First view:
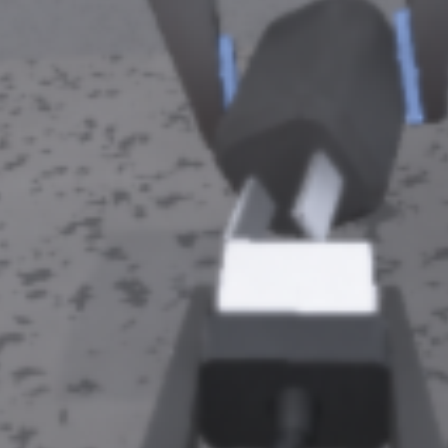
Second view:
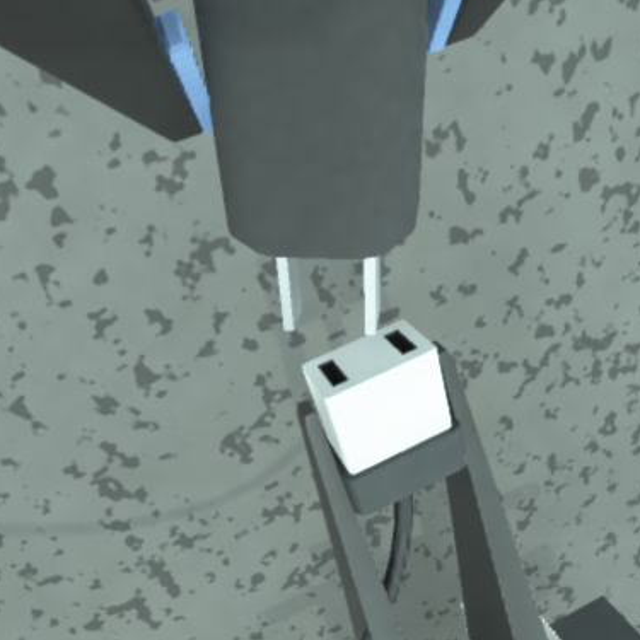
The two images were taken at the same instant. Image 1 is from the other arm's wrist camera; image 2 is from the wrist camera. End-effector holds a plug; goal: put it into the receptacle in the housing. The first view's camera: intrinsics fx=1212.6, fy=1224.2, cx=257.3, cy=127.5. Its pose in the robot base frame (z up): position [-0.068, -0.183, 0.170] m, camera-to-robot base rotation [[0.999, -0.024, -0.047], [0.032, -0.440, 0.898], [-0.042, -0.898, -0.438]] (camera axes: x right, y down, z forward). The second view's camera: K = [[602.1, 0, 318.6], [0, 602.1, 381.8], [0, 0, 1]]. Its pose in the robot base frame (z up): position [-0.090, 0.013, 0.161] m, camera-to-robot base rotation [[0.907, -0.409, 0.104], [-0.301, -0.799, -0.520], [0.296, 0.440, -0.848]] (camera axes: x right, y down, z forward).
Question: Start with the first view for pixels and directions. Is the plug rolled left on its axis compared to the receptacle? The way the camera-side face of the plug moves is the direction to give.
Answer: Yes

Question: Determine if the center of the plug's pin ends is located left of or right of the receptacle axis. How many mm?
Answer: Left, 3.9 mm

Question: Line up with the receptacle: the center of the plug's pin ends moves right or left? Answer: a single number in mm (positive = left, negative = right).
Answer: -3.9

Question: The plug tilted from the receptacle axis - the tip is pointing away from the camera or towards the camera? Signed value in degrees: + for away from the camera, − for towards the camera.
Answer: +6

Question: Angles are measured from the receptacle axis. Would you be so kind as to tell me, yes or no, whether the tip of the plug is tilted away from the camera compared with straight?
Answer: Yes

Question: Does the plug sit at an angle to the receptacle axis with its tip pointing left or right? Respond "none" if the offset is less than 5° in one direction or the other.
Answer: Left

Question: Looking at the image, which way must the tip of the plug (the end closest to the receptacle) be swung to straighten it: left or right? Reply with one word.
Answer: right

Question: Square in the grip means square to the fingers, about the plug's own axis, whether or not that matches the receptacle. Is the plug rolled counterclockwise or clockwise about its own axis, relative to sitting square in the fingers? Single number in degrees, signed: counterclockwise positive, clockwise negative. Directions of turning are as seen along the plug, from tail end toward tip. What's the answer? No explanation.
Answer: -22
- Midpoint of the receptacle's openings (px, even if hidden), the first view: (297, 279)
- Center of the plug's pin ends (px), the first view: (272, 243)
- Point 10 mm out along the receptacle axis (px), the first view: (298, 238)
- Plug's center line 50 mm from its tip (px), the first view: (335, 66)
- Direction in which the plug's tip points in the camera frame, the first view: [-0.24, 0.56, -0.80]
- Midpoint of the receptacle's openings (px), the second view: (366, 357)
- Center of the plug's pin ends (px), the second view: (332, 323)
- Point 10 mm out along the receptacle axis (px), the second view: (352, 306)
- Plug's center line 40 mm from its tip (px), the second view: (318, 34)
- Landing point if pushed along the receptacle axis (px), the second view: (345, 367)
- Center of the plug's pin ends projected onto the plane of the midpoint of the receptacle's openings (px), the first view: (270, 278)

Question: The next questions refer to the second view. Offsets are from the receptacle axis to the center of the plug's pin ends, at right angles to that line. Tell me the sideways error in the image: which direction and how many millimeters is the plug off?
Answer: Left, 3.8 mm

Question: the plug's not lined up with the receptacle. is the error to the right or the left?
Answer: to the left
